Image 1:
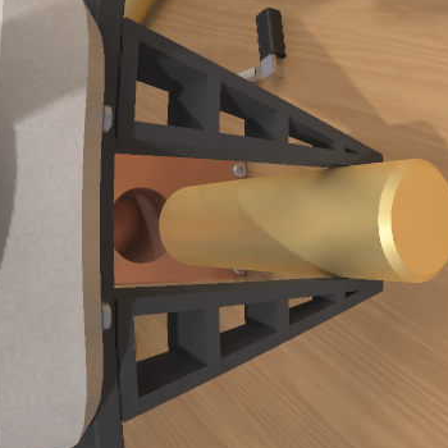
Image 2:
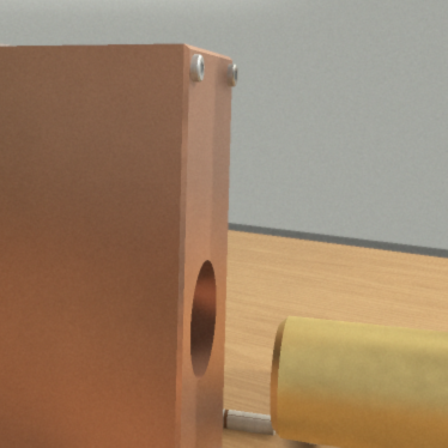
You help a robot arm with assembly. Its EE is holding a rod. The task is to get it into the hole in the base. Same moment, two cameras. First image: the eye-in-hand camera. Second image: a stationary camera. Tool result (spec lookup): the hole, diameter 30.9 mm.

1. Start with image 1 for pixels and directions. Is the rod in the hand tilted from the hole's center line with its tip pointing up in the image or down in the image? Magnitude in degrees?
0 degrees
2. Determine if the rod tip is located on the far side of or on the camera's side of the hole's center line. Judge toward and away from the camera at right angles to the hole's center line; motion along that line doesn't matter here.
far side
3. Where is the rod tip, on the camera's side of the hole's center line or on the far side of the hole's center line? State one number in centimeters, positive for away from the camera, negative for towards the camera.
1.24
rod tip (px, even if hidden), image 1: (191, 225)
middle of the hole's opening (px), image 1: (142, 225)
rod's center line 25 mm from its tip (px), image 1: (225, 225)
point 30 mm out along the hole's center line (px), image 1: (176, 224)
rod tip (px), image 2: (277, 375)
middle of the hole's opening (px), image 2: (204, 318)
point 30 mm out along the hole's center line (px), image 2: (322, 331)
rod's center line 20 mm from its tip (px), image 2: (360, 385)
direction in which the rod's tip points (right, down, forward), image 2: [-0.93, -0.04, 0.37]
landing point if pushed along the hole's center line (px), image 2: (202, 365)
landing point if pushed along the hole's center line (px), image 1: (169, 226)
